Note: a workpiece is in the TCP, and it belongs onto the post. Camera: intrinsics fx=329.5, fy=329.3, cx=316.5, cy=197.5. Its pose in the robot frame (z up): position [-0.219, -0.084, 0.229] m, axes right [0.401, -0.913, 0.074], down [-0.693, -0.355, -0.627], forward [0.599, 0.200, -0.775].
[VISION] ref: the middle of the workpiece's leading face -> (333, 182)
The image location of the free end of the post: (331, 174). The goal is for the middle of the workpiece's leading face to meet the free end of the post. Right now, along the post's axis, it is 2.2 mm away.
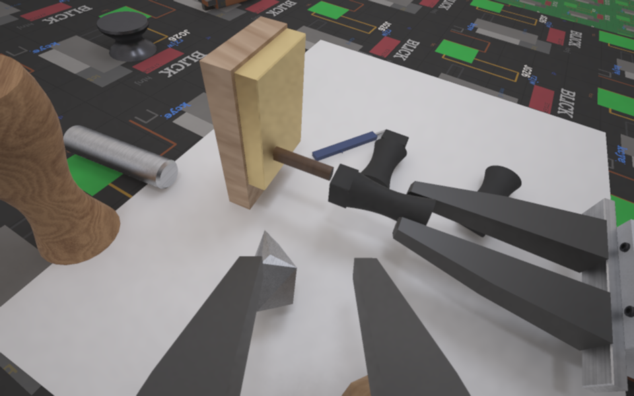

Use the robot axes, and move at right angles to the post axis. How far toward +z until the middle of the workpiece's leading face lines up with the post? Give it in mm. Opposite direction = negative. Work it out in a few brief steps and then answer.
Move toward the bottom of the picture ≈ -4.3 mm, along [-0.74, 0.00, -0.67]
Move away from the viewer ≈ -5.0 mm, along [0.67, 0.00, -0.74]
z: -4.3 × -0.67 + -5.0 × -0.74 = 6.6 mm
=> 6.6

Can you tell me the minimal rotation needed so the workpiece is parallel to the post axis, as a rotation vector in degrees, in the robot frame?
[0, 0, 0]

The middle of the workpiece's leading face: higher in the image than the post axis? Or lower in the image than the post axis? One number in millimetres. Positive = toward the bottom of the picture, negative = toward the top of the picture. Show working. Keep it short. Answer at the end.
Leading end at (333, 182), post at (331, 174)
Gap along the axis ≈ 2.2 mm
Pushed straight on, it lands at (330, 181)
Its miss has a component of 7.5 px toward the bottom of the picture
Scale that way ≈ 1.73 px/mm
Offset = 7.5 / 1.73 = 4.3 mm
=> 4.3

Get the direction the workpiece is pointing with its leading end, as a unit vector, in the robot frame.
[0.00, 1.00, 0.00]

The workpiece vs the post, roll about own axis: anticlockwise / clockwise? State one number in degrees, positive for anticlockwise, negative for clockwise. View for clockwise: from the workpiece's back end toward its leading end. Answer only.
7

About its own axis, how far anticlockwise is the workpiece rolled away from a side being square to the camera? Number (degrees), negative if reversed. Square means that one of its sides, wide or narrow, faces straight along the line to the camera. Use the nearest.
-34

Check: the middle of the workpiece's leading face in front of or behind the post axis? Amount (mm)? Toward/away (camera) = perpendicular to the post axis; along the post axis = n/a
Unclear from this view: somewhere between 2.0 mm behind and 16.0 mm behind. A closer look or another angle would help.

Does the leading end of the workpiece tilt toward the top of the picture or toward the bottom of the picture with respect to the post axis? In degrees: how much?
0°

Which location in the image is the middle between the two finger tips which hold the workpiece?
(401, 208)

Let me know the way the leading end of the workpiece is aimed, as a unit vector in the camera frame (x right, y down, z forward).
[-0.91, -0.35, 0.20]

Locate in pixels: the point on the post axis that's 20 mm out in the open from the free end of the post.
(364, 186)

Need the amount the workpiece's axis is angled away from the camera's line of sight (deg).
80

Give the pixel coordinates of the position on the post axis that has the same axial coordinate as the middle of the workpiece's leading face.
(335, 175)
